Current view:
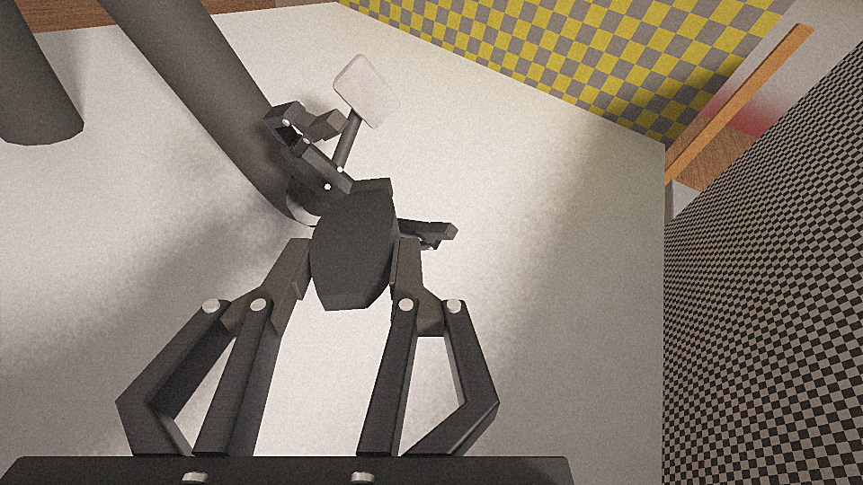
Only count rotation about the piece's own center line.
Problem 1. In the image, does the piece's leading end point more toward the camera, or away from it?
away
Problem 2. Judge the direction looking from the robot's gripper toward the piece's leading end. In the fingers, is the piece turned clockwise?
no
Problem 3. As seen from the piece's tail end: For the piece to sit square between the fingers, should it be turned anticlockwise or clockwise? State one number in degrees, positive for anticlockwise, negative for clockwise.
-6.1
